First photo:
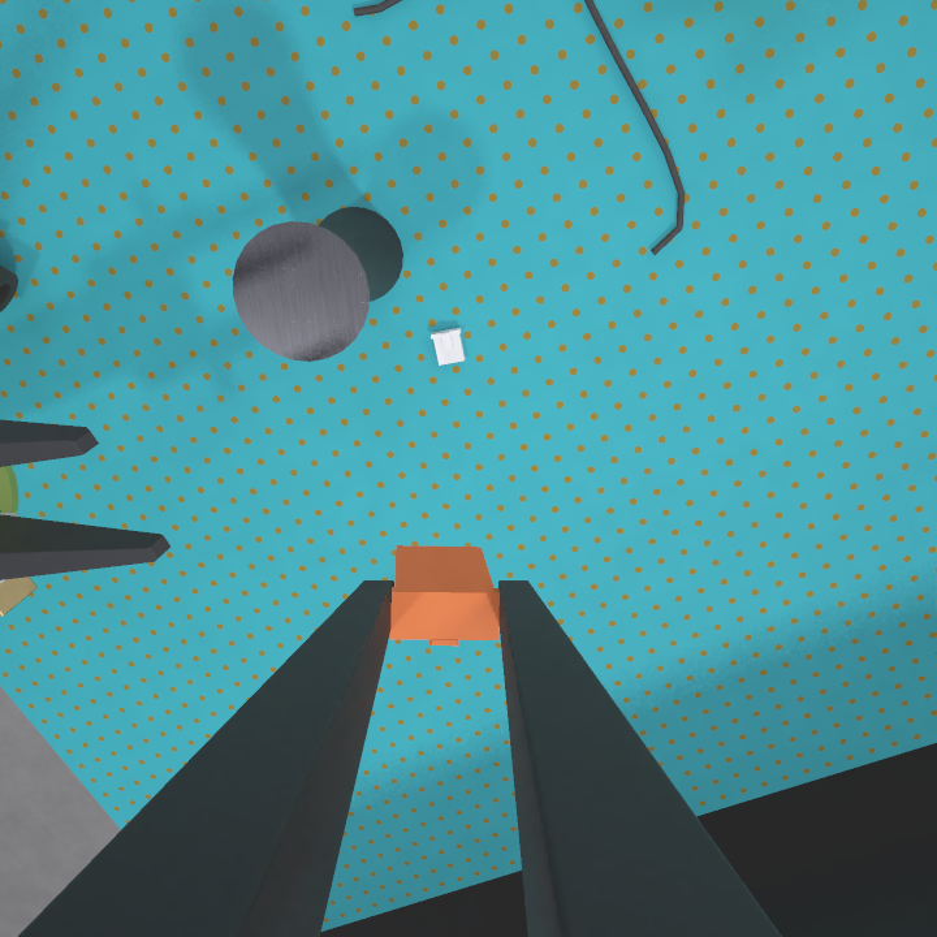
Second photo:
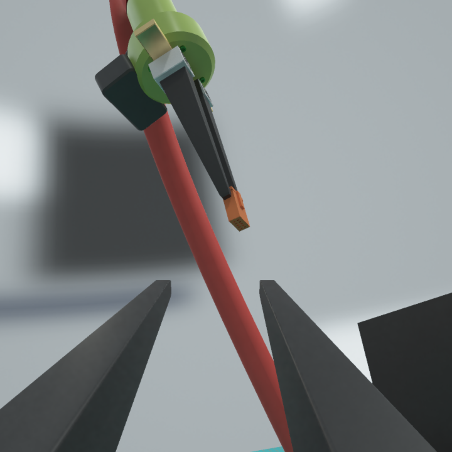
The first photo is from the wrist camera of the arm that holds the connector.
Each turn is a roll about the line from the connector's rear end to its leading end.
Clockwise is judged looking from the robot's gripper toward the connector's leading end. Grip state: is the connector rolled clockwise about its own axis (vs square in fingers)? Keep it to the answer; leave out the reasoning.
yes
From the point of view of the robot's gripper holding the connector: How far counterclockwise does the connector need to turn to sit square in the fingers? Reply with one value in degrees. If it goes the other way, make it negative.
3
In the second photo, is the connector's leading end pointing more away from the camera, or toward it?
toward
